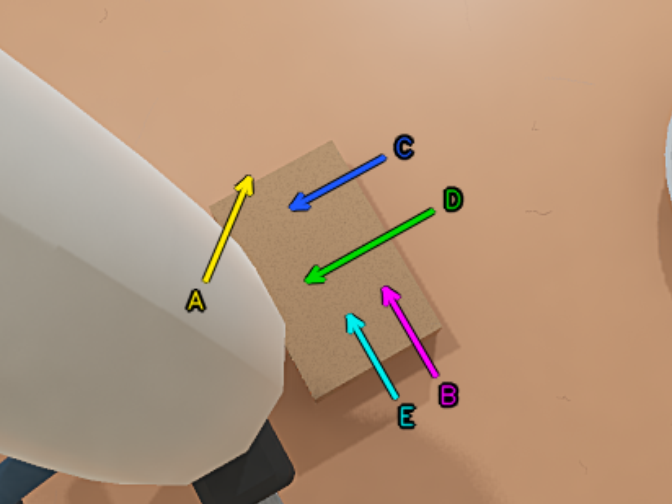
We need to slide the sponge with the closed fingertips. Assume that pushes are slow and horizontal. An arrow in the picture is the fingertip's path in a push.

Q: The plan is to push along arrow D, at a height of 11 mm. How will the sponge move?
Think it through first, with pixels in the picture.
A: The push goes from (432, 211) to (308, 280).
In the picture, it goes mostly left.
The center of mass is at (324, 271).
The push's line passes through the center of mass.
Pushing left, through the center of mass, slides it with almost no turn.
Answer: It slides along with almost no turn.
